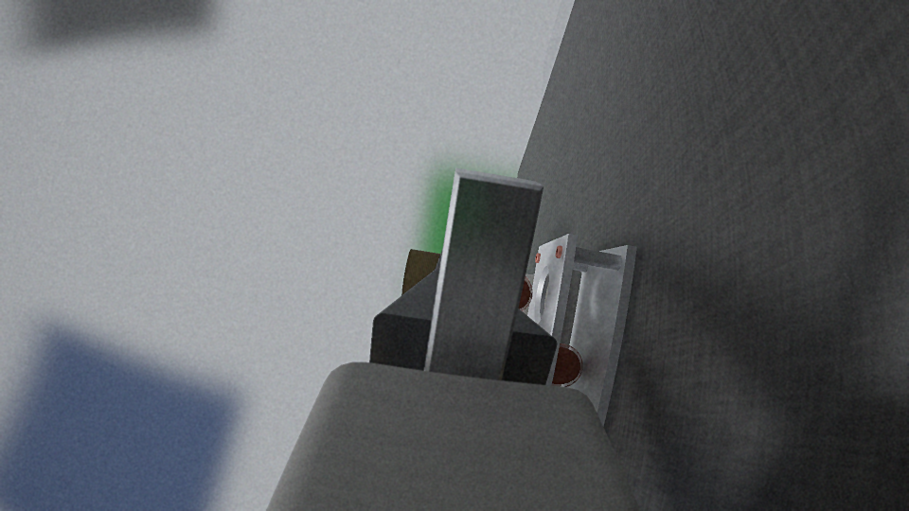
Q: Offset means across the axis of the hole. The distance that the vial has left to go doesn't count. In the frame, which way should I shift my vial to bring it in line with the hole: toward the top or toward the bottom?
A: top
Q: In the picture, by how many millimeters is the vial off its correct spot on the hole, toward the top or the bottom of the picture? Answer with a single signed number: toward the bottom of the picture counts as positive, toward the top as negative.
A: +1 mm
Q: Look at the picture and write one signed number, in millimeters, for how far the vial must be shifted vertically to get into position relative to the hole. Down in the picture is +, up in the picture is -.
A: -1 mm
